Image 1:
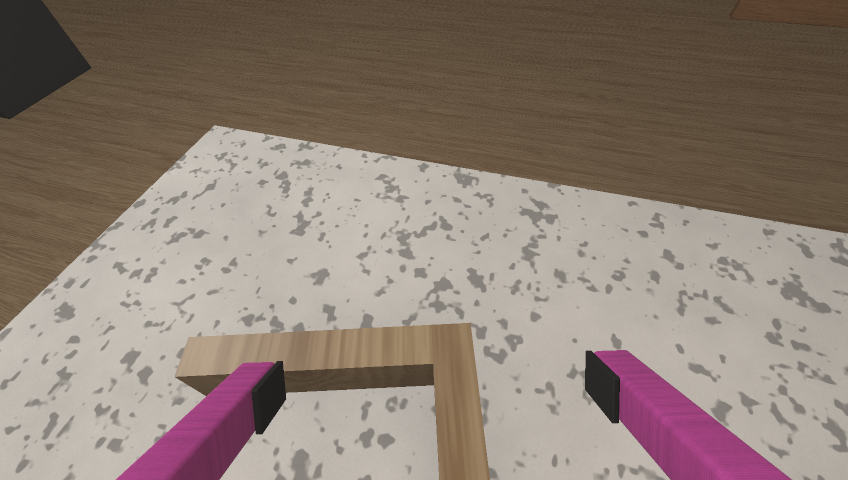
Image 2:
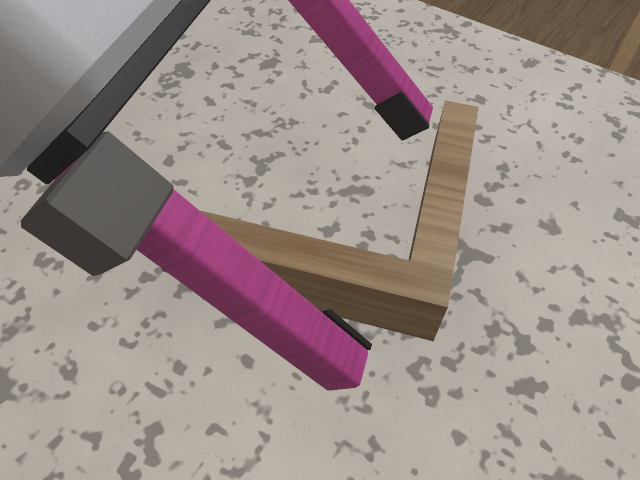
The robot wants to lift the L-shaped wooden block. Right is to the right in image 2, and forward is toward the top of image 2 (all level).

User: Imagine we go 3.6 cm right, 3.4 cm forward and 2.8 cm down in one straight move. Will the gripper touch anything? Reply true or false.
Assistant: true
